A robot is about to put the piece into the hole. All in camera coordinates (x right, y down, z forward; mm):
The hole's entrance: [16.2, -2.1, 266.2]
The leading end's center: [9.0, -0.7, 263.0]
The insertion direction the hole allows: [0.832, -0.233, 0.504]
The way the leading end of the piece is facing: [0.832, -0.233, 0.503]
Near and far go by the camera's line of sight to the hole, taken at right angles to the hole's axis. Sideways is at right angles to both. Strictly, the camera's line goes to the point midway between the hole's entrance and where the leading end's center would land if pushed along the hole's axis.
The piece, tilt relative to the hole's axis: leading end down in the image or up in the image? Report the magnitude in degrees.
0.0 degrees
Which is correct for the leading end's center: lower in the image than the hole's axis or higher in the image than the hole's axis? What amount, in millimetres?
higher, 0.6 mm
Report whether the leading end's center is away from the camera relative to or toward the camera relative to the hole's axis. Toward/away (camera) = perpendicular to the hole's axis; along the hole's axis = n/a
away
